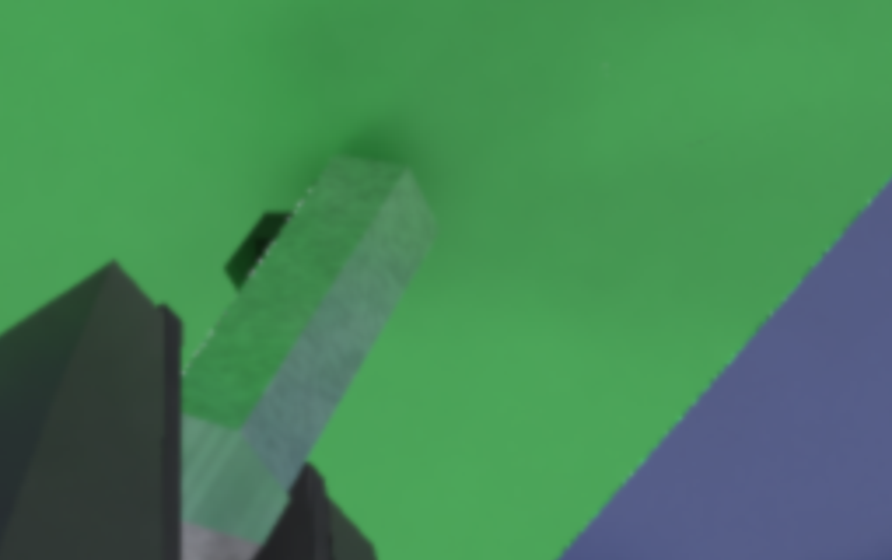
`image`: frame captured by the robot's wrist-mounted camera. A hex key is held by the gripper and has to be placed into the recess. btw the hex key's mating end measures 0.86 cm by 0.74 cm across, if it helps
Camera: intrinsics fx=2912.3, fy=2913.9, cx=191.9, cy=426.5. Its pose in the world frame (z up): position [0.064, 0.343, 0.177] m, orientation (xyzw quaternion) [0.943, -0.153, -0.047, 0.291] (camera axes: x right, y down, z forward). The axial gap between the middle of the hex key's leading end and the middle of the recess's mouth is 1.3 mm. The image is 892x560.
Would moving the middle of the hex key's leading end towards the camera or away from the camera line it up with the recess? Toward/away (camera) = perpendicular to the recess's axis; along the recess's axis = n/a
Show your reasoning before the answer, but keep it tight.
Leading end at (370, 214), recess at (299, 270)
Gap along the axis ≈ 1.3 mm
Pushed straight in, it lands at (369, 203)
Its miss has a component of 61.2 px towards the camera
Scale that way ≈ 14.67 px/mm
Offset = 61.2 / 14.67 = 4.2 mm
Final answer: Away
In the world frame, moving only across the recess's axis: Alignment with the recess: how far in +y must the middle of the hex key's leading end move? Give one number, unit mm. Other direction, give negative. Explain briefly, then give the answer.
Move right ≈ -4.4 mm, along [0.97, -0.22, 0.00]
Move away from the camera ≈ 4.2 mm, along [-0.22, -0.97, 0.00]
y: -4.4 × -0.22 + 4.2 × -0.97 = -3.1 mm
Final answer: -3.1
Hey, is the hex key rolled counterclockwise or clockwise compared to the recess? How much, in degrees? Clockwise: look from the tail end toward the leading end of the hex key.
Counterclockwise, 2°
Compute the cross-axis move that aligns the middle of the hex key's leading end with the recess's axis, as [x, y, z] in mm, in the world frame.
[-5.2, -3.1, 0.0]
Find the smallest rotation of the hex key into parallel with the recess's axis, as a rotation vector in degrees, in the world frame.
[10, 16, 0]
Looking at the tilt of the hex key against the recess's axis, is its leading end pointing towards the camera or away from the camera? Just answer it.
Away
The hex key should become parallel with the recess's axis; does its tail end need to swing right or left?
Right
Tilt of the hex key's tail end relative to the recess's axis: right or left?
Left
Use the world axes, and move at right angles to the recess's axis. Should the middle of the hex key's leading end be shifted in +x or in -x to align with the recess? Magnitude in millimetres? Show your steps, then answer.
Move right ≈ -4.4 mm, along [0.97, -0.22, 0.00]
Move away from the camera ≈ 4.2 mm, along [-0.22, -0.97, 0.00]
x: -4.4 × 0.97 + 4.2 × -0.22 = -5.2 mm
Final answer: -x, 5.2 mm
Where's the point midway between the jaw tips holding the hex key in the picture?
(187, 427)
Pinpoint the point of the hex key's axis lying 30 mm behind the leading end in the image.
(211, 465)
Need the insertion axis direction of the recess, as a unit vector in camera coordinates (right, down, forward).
[0.00, -0.56, 0.83]
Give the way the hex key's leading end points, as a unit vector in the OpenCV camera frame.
[0.31, -0.47, 0.82]
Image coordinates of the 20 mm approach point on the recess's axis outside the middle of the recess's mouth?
(311, 464)
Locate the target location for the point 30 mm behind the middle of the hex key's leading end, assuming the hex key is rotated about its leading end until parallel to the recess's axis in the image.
(401, 520)
